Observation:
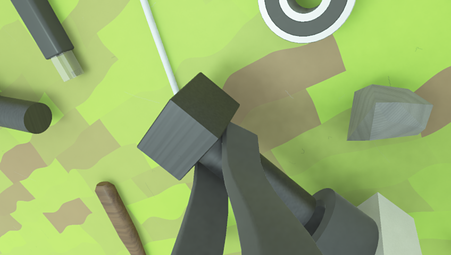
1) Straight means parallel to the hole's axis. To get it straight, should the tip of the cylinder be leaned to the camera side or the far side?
Lean it 6.3° to the camera side.
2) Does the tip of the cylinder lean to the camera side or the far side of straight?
It leans to the far side, by 6.3°.
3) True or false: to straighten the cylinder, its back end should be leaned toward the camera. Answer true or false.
false
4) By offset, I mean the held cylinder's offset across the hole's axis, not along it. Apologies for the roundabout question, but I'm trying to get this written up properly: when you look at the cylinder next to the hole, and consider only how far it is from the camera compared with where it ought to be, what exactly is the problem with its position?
It's too close to the camera
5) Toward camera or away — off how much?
1.9 mm toward the camera.
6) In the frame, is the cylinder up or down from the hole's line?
It's up from the line in the frame.
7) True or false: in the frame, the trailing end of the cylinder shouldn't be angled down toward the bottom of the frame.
False
